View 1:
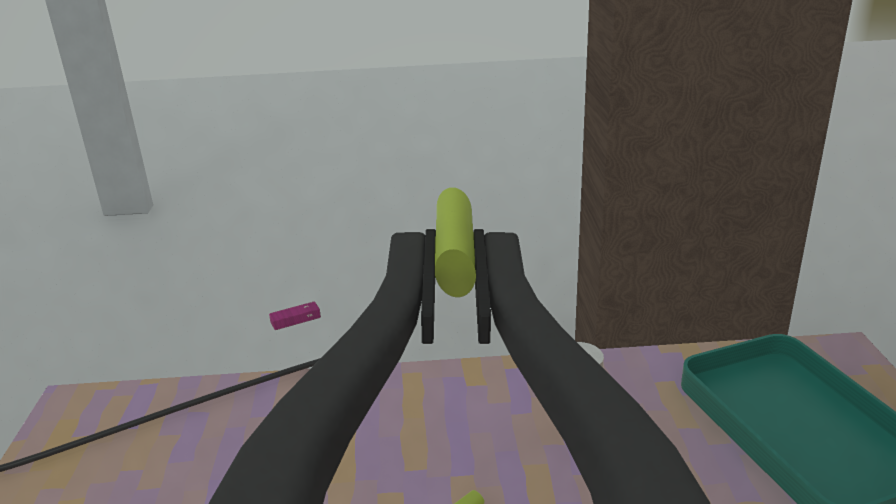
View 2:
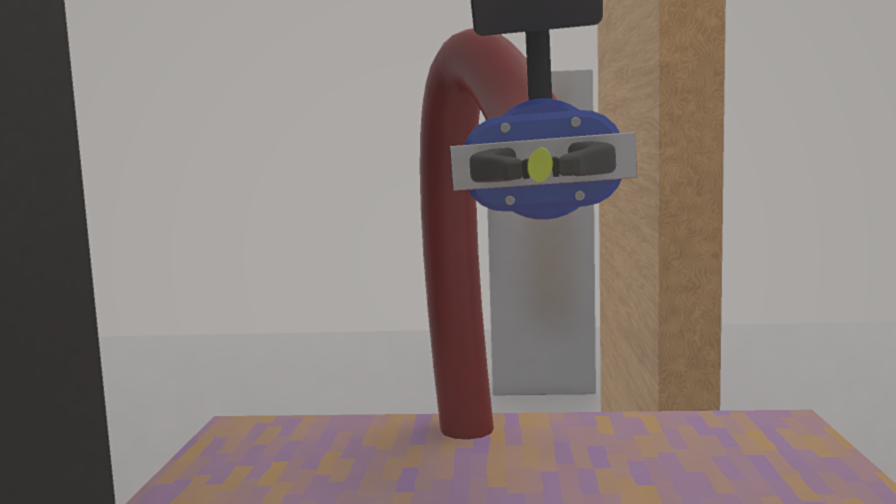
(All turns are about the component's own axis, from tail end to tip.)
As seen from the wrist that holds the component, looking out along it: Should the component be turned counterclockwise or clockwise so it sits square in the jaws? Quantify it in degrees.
clockwise, 10°
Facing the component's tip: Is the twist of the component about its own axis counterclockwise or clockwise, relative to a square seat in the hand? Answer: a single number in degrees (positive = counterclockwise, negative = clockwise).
-10
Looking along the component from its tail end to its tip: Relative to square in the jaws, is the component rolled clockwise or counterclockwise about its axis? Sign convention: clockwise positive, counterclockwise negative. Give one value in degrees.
-10
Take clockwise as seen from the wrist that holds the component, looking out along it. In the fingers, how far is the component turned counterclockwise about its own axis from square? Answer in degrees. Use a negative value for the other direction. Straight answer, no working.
10
